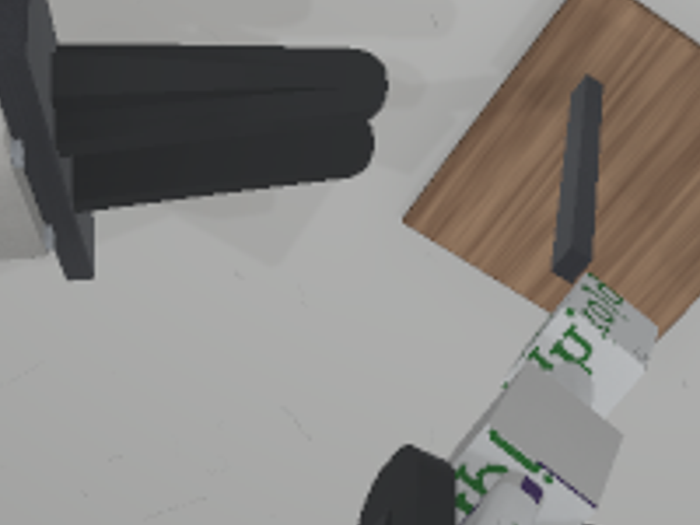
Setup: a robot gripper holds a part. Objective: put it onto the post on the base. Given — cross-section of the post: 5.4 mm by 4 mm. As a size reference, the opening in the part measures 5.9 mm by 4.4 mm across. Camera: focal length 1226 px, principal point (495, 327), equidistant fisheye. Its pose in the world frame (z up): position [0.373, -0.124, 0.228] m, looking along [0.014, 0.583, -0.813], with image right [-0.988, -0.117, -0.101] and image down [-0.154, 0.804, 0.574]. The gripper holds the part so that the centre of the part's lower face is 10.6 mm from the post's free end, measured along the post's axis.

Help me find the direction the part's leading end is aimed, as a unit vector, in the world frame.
[-0.17, 0.27, -0.95]
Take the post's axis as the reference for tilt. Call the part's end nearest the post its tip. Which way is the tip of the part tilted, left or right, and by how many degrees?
Right, 8 degrees
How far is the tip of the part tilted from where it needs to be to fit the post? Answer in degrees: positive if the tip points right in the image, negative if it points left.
+8°
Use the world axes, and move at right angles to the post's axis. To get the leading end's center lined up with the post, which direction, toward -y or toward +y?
-y
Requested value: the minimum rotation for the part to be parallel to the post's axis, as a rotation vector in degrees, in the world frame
[-16, -10, 0]
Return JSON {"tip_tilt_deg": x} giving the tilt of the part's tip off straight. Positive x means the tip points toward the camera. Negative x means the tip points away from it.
{"tip_tilt_deg": -17}
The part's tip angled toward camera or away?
away
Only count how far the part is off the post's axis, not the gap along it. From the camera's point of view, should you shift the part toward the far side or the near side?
The near side
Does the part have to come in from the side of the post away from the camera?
Yes
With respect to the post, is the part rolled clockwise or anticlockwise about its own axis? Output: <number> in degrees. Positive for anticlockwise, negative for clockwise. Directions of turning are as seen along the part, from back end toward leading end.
0
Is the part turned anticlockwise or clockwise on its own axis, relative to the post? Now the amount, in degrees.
0 degrees
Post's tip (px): (571, 266)
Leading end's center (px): (593, 337)
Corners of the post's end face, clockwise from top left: (570, 247), (592, 260), (571, 284), (550, 271)
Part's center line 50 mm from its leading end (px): (519, 478)
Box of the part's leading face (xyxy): [525, 269, 661, 402]
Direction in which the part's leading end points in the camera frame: [0.23, -0.30, 0.92]
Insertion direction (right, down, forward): [0.10, -0.57, 0.81]
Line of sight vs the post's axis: 32 degrees
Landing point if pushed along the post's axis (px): (595, 297)
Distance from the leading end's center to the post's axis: 7 mm
